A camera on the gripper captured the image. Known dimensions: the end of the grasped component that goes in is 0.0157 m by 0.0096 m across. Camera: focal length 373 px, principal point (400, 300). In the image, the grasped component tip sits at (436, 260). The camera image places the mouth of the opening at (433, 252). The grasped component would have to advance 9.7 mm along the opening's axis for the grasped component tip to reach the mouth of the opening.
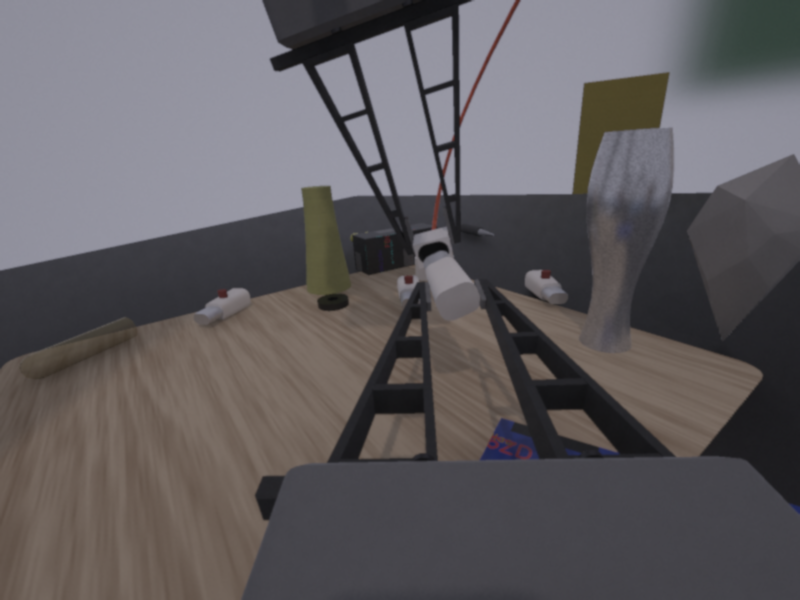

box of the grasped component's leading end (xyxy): [423, 251, 448, 270]
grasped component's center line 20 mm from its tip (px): (444, 275)
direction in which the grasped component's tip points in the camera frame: [-0.13, -0.49, 0.86]
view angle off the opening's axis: 17 degrees
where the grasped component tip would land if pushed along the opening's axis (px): (436, 255)
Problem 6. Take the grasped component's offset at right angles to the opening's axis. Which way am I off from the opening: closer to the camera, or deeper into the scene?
Deeper into the scene.
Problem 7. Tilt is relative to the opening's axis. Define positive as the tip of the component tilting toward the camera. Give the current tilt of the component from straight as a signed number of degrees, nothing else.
5
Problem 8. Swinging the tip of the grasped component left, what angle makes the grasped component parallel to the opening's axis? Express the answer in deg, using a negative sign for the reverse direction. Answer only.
-12
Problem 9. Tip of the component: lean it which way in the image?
Right
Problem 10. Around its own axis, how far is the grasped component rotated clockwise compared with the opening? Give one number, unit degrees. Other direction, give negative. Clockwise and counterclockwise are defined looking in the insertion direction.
-9
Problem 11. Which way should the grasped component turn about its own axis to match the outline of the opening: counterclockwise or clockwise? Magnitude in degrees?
9 degrees clockwise
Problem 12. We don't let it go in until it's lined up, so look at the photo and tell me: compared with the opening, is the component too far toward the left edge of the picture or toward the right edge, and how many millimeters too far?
Toward the right edge, 1 mm
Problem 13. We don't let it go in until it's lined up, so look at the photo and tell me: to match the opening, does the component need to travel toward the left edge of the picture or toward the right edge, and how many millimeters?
Toward the left edge, 1 mm
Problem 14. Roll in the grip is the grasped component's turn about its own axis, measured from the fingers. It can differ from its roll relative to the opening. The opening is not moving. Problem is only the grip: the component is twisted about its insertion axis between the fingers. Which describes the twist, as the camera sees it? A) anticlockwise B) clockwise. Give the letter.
A
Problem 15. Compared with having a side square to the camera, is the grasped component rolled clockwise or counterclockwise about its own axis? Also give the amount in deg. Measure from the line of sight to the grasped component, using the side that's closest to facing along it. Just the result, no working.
4 degrees clockwise
